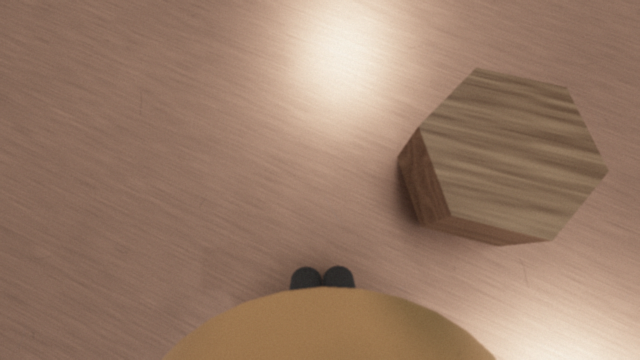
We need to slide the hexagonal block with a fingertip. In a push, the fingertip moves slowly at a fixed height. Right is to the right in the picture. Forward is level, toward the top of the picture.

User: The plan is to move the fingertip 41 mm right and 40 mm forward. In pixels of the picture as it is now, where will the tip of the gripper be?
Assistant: (427, 173)

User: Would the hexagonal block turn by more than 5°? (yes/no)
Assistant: yes
